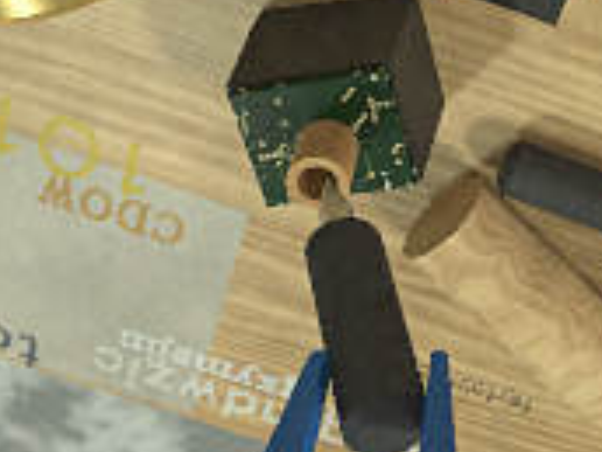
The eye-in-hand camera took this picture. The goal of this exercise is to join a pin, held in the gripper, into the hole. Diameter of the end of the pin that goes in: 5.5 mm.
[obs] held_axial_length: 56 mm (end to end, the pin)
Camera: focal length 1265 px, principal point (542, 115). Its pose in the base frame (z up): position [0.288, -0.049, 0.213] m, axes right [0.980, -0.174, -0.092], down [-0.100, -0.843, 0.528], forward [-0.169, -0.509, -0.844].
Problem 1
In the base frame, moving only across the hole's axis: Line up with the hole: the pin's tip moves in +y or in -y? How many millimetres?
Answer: -y, 3.9 mm

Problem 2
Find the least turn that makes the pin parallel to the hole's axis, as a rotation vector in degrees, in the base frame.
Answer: [-6, -15, 1]

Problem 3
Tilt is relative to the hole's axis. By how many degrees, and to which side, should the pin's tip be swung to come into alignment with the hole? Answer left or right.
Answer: 16 degrees, right

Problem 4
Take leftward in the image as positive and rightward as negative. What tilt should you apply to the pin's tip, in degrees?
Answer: -16°

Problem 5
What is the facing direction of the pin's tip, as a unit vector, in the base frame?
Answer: [-0.35, 0.10, -0.93]

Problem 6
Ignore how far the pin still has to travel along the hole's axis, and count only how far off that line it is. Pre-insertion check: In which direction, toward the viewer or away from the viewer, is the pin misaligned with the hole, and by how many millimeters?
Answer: Toward the viewer, 5.1 mm

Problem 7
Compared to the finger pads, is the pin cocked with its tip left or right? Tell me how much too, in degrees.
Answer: left, 16°

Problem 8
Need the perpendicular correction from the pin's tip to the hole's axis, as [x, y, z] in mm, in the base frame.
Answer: [-3.6, -3.9, 0.3]
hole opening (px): (317, 184)
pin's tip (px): (327, 181)
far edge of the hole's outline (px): (313, 200)
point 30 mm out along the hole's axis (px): (286, 298)
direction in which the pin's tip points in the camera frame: [-0.28, -0.54, 0.80]
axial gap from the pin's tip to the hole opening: 5.7 mm
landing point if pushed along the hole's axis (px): (332, 161)
